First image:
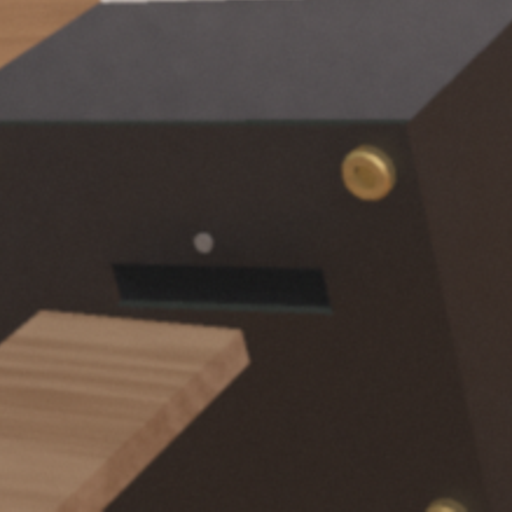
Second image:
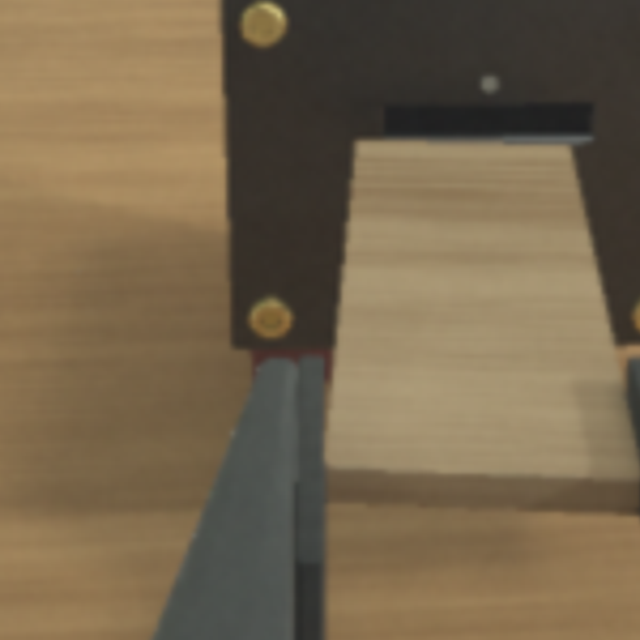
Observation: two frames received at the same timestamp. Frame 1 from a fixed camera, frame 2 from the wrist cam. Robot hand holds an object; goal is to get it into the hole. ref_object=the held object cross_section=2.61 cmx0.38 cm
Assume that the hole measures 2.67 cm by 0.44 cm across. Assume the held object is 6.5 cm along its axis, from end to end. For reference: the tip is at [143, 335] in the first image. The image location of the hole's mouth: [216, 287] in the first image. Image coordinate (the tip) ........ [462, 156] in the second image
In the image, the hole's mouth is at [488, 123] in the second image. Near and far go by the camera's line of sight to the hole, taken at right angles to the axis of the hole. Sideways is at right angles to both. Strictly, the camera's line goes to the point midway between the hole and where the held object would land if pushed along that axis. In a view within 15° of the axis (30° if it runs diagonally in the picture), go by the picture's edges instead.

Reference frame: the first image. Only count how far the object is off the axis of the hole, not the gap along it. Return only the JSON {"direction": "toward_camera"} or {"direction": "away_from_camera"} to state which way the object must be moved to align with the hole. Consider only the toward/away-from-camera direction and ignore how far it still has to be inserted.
{"direction": "toward_camera"}
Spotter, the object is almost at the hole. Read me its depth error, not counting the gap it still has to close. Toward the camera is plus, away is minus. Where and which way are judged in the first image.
-3.9 mm
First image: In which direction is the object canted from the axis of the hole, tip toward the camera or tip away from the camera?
toward
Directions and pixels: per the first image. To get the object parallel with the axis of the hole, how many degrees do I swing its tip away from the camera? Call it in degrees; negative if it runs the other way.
3.9
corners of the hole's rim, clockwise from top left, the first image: [108, 266], [319, 272], [328, 309], [118, 302]
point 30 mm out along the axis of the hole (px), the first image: [46, 448]
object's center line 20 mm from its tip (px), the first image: [18, 449]
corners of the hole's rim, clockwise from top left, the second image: [384, 108], [593, 106], [591, 138], [385, 140]
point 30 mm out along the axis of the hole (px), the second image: [517, 226]
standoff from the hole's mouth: 8.1 mm
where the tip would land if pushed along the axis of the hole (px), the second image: [456, 131]
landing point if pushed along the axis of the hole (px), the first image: [186, 295]
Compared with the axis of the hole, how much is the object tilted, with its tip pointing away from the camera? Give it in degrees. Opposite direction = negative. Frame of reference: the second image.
-0.9
